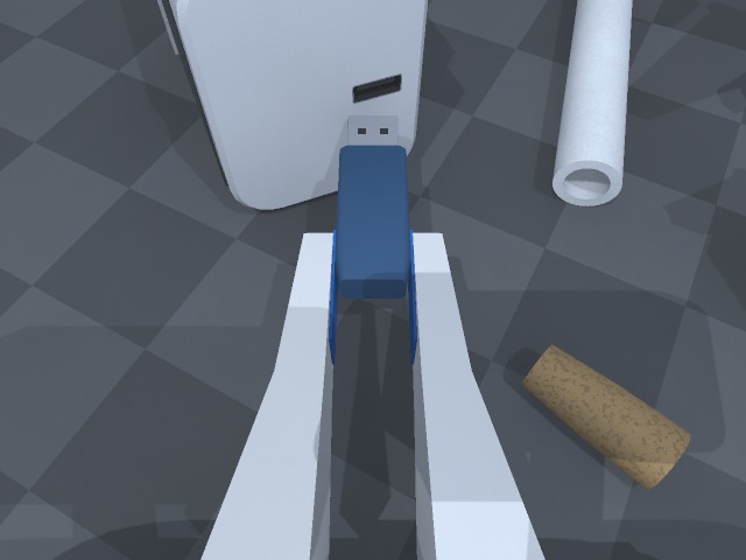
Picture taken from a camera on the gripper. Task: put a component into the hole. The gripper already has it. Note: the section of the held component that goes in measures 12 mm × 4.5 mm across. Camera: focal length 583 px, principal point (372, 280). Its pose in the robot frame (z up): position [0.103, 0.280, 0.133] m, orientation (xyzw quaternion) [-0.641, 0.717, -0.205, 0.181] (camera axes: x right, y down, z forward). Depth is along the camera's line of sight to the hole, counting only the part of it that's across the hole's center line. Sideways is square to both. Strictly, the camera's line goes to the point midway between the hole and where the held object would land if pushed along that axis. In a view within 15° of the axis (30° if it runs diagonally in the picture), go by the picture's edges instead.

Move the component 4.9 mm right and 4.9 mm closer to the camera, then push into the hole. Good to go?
Not yet. Tilt the component's rear end 20° right and 10° farther from the camera, pivoting on its tip. Then make that move, and guide it straight in.
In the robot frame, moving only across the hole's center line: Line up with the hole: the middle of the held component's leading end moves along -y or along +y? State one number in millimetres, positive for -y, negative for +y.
2.5
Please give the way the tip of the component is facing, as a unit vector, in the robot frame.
[0.99, -0.11, -0.01]
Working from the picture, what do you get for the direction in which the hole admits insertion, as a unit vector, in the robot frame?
[0.96, 0.27, 0.00]
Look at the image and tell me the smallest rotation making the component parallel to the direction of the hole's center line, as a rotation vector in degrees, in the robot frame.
[0, -1, 22]
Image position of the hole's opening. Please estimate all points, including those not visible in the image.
(377, 88)
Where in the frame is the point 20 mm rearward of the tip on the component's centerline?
(372, 183)
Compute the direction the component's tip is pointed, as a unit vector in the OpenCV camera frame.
[0.00, -0.84, 0.54]
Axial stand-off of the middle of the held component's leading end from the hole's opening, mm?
3.6 mm
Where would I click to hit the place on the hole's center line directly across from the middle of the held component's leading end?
(383, 98)
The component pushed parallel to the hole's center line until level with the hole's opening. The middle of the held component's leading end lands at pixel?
(367, 112)
